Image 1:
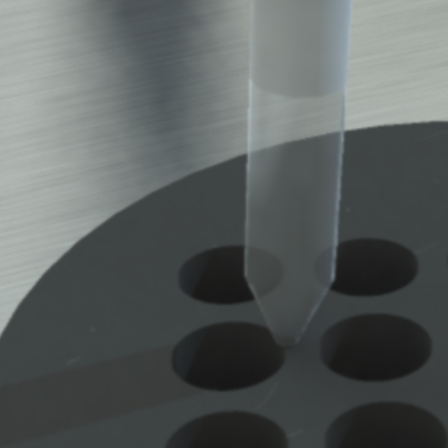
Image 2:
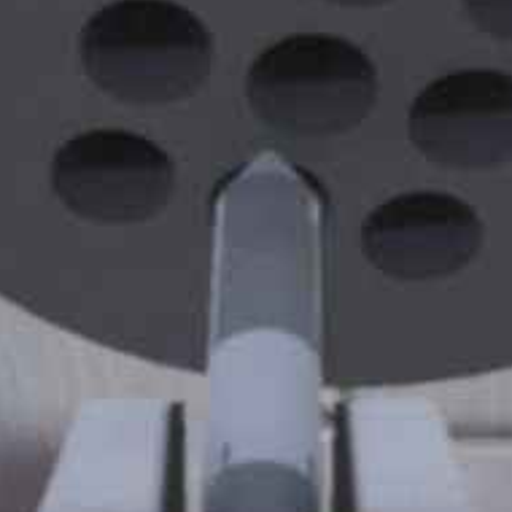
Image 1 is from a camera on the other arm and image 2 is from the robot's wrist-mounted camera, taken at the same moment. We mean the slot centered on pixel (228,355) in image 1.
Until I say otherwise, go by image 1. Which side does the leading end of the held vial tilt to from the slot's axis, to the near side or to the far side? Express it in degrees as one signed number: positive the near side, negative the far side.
2
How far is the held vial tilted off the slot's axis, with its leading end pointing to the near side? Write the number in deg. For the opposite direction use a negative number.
2
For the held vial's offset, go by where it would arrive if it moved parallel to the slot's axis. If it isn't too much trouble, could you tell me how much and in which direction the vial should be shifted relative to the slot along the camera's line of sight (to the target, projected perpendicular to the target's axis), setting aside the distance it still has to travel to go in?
1 mm toward the camera
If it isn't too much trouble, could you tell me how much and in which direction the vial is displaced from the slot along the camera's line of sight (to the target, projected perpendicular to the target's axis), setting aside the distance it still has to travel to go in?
1 mm away from the camera
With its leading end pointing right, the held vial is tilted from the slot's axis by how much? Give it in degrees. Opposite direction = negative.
-6
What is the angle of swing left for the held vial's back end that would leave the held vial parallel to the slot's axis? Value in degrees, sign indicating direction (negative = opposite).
6
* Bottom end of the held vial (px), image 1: (286, 340)
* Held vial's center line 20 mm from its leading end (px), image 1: (293, 186)
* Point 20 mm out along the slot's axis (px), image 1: (213, 204)
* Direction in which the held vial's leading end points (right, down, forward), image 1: [-0.08, 0.85, 0.52]
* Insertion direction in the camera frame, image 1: [0.01, 0.83, 0.56]
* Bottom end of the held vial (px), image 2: (269, 160)
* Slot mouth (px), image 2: (269, 208)
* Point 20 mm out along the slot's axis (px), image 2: (269, 346)
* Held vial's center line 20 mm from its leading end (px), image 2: (266, 282)
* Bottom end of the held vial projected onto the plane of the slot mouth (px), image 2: (269, 158)
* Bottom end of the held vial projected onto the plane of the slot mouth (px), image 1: (286, 342)
